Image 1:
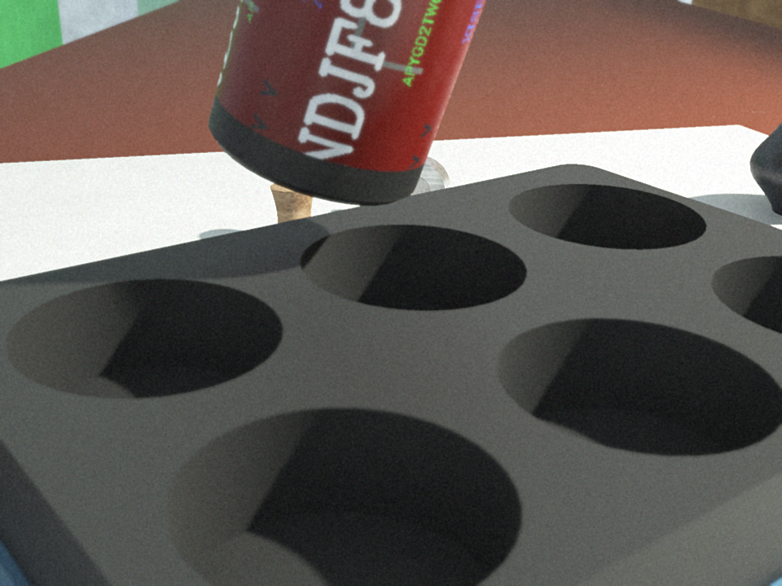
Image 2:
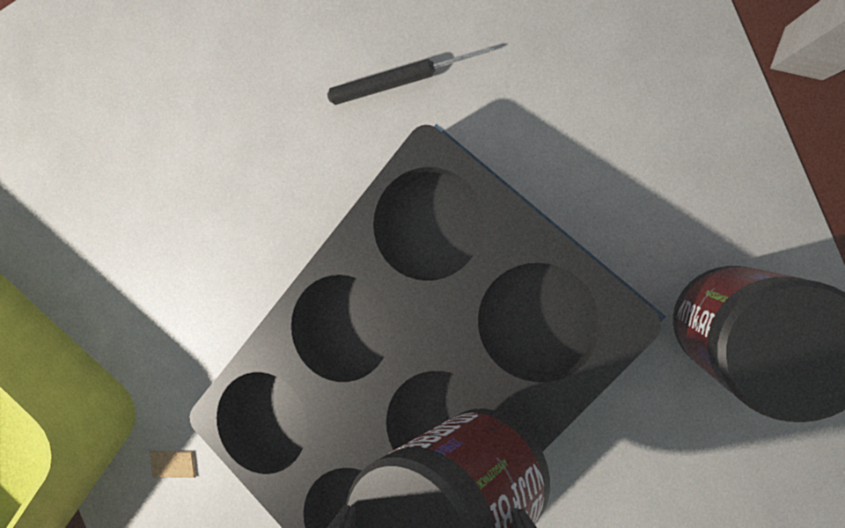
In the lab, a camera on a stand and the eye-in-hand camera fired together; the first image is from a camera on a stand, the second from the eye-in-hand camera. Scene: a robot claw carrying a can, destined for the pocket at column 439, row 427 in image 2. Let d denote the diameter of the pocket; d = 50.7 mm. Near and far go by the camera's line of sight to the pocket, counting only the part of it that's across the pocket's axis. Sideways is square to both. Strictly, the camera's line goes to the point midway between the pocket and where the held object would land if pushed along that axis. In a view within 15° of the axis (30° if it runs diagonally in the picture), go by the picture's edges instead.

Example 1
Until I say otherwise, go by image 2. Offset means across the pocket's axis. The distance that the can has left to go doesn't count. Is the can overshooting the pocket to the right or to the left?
right
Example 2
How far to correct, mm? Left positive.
27 mm
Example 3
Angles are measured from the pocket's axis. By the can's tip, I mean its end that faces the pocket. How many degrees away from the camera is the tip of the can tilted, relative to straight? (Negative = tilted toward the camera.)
-7.6°
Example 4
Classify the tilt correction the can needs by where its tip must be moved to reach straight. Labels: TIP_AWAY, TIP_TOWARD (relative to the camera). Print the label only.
TIP_AWAY
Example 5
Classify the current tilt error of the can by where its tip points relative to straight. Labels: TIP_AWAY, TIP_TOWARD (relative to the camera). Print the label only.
TIP_TOWARD
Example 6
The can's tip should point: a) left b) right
a
